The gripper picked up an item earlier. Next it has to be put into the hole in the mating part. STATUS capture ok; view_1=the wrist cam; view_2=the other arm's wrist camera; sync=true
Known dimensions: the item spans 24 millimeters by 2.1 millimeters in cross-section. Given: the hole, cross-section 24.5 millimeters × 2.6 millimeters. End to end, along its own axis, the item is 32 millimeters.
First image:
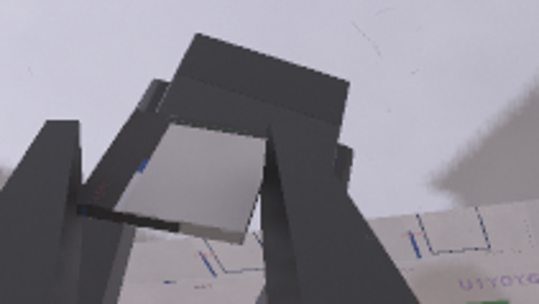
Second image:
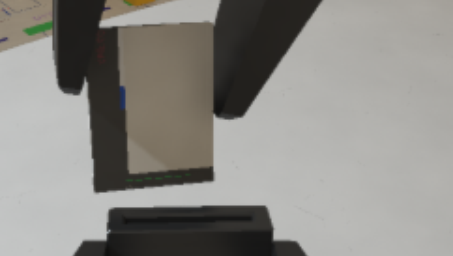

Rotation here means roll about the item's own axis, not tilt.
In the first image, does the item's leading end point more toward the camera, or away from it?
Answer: Away

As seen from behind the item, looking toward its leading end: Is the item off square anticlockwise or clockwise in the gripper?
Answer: Clockwise
